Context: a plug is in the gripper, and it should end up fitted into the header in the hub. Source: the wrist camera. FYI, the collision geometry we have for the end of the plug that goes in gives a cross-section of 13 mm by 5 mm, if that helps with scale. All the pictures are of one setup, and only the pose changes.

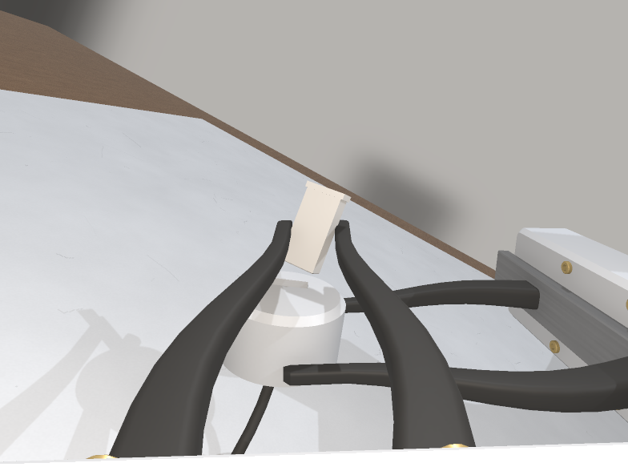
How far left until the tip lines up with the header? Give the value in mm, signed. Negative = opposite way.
+3.1
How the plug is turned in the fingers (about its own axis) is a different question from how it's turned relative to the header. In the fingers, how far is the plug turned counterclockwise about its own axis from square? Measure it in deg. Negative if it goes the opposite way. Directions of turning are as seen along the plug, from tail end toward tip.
-26.6
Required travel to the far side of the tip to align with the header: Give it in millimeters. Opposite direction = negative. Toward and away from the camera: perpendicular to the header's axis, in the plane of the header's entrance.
+0.7
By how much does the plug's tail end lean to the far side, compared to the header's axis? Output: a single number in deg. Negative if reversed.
+11.4

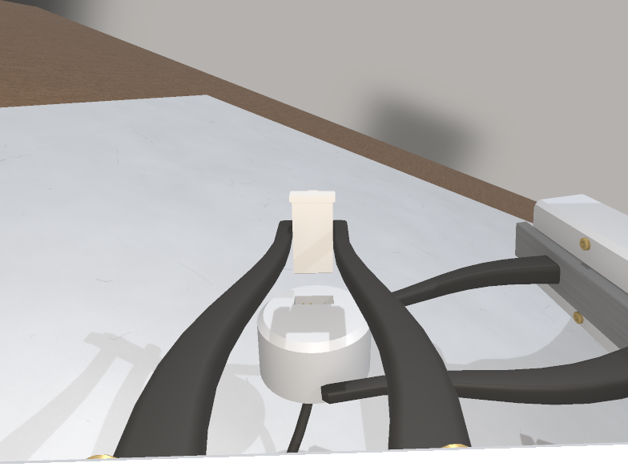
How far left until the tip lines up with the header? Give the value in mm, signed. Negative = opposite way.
0.0
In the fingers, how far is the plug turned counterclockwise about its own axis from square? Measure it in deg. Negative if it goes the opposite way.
0.0
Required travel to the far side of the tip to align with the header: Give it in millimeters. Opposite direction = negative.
0.0
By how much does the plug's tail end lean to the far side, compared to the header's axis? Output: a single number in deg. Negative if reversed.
0.0

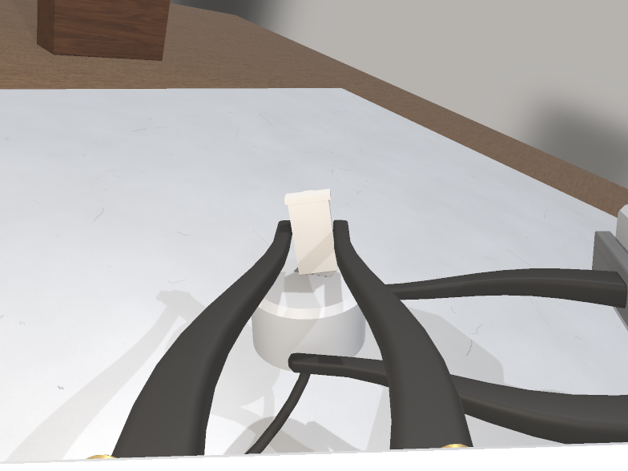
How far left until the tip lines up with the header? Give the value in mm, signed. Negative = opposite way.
+1.3
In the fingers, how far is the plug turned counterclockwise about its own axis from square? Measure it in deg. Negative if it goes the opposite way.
-0.7
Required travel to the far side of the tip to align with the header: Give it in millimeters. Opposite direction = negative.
+1.1

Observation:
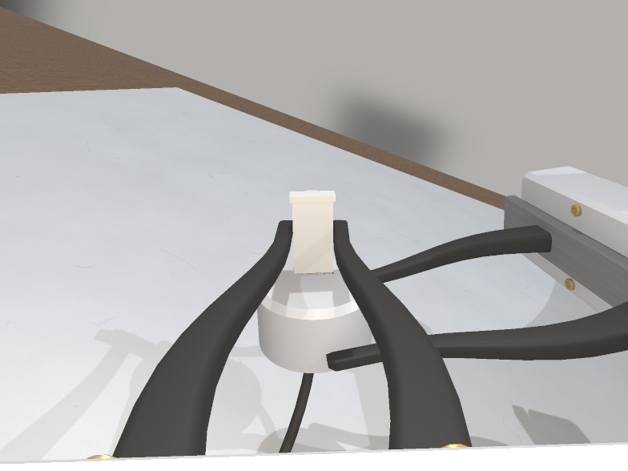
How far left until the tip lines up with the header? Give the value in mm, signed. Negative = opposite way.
+0.1
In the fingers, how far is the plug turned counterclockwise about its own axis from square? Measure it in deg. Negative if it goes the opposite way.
+4.0
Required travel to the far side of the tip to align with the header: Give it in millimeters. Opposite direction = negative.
0.0
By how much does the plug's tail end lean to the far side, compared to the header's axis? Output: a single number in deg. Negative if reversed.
0.0
